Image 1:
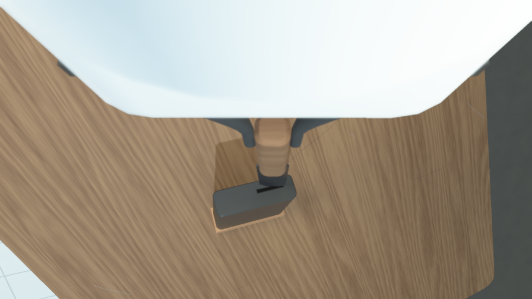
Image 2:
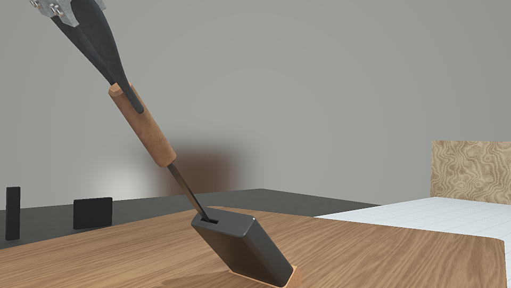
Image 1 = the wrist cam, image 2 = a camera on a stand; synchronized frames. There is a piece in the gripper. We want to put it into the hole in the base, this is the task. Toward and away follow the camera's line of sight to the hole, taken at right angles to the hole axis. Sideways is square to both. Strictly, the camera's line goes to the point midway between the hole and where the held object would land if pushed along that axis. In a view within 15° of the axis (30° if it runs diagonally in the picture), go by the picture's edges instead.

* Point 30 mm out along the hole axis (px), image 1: (276, 176)
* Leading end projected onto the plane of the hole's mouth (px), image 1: (272, 186)
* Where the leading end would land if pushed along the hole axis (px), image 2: (206, 220)
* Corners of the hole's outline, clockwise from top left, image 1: (256, 189), (282, 183), (283, 186), (257, 192)

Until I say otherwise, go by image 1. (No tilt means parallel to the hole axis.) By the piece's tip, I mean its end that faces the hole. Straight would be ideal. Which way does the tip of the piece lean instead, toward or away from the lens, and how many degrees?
Away from the lens, 8°

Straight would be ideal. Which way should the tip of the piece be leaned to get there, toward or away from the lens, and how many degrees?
Toward the lens, 8°
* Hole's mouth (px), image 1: (270, 187)
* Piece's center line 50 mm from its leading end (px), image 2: (176, 174)
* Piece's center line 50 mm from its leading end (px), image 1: (272, 170)
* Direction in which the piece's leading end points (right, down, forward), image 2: [0.33, 0.72, 0.61]
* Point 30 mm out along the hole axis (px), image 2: (186, 194)

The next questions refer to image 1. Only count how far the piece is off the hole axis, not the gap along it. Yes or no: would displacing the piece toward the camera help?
Yes

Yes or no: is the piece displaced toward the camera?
No

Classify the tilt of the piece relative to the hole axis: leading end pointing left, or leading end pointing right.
Right

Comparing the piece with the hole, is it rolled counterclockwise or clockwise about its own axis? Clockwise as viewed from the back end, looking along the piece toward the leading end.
Clockwise

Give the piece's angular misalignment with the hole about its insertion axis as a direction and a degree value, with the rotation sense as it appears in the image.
clockwise 17 deg
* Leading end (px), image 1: (272, 185)
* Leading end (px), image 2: (205, 219)
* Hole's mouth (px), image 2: (208, 220)

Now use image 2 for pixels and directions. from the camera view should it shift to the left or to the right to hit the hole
to the right
